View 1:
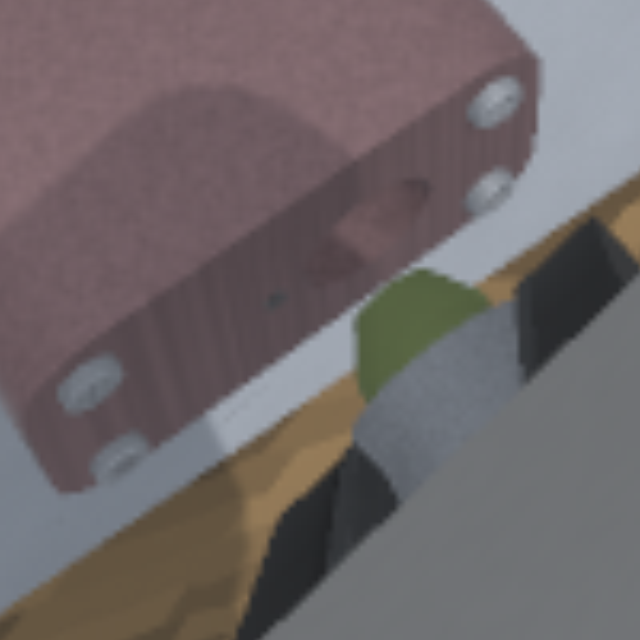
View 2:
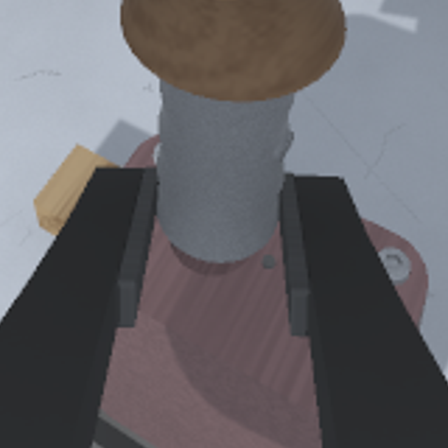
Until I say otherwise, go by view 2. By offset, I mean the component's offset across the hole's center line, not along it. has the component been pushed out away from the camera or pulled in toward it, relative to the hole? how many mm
pulled in toward the camera, 5.3 mm

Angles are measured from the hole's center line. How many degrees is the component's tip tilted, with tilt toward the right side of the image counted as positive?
-3°
